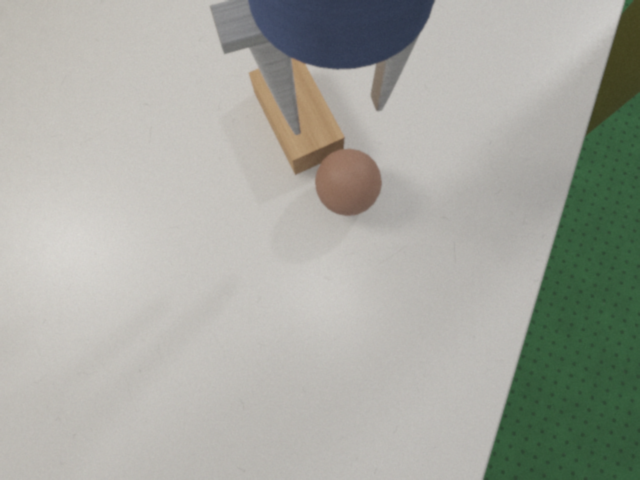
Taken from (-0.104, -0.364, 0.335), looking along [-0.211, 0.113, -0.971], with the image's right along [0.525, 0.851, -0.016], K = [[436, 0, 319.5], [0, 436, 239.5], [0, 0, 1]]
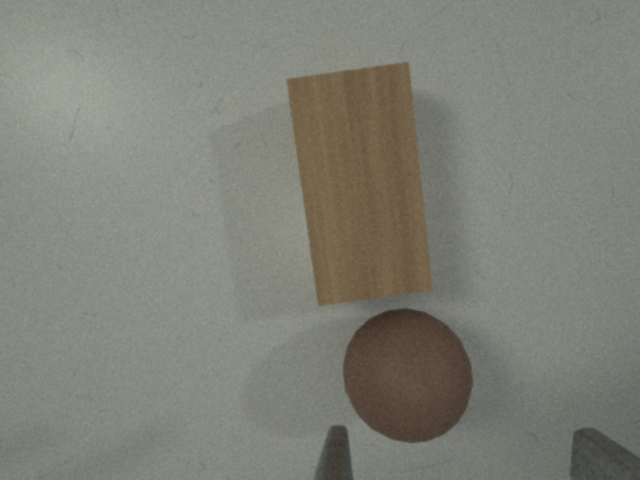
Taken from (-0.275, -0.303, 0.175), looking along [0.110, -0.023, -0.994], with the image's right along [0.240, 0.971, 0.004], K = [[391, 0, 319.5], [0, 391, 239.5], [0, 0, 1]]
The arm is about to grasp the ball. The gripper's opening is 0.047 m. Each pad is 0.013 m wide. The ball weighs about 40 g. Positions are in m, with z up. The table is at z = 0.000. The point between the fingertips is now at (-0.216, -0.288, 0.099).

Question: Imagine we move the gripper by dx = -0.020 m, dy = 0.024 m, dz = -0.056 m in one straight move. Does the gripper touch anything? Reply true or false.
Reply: false

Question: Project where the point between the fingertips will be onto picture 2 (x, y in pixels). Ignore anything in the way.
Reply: (458, 277)

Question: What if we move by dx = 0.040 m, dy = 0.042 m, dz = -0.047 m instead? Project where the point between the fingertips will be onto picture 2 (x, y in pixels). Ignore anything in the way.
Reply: (556, 440)
